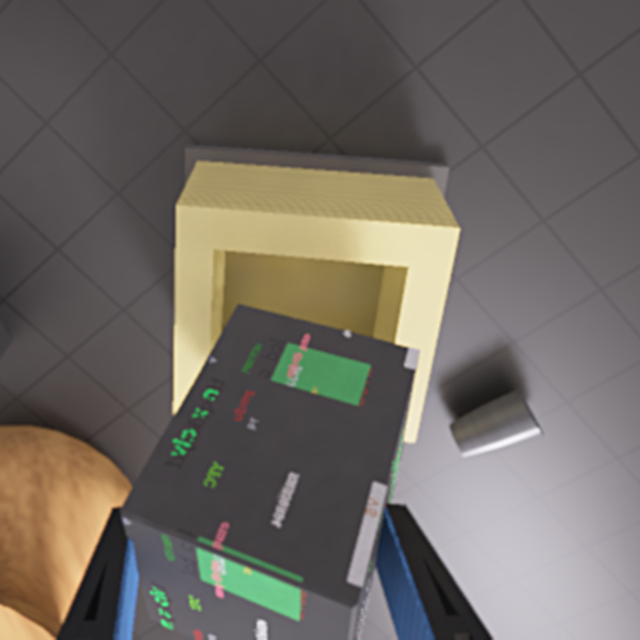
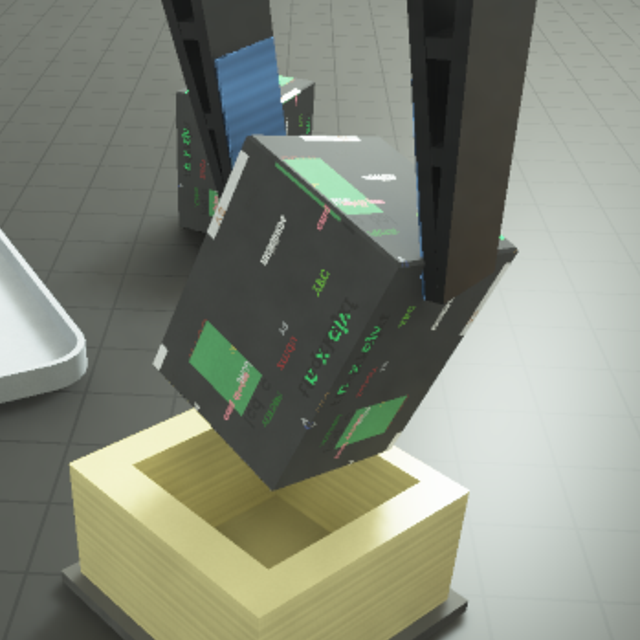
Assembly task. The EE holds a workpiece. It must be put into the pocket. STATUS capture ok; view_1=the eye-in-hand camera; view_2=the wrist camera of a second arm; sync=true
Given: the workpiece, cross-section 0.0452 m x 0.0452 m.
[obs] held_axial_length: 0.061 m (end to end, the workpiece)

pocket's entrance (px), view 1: [301, 339]
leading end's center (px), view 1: [322, 384]
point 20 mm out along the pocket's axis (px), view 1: [300, 383]
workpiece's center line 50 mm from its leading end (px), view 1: [254, 563]
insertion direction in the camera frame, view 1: [0.12, -0.41, 0.90]
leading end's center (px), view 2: [273, 410]
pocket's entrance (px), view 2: [275, 473]
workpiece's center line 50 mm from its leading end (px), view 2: [365, 236]
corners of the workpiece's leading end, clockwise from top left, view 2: [155, 367], [276, 343], [385, 450], [271, 490]
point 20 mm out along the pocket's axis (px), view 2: [279, 405]
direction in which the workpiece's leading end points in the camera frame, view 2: [-0.37, 0.68, 0.63]
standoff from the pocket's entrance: 14 mm
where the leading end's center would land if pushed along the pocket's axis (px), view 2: [271, 456]
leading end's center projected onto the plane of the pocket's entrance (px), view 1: [321, 353]
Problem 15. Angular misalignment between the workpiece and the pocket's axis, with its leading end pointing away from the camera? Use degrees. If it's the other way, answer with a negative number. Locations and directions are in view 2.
2
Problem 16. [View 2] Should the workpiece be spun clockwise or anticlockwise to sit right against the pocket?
clockwise
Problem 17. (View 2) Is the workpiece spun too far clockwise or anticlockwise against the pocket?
anticlockwise
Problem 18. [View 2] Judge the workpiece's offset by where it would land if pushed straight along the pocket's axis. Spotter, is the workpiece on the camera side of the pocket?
No
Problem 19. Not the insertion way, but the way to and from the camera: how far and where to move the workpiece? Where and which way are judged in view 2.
7 mm closer to the camera
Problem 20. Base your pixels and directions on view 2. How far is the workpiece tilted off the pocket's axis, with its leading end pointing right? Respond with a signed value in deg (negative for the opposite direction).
-21
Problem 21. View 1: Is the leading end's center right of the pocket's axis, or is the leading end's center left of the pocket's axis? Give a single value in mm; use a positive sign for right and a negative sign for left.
6
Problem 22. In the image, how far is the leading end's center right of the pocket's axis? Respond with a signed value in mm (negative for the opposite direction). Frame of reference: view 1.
6
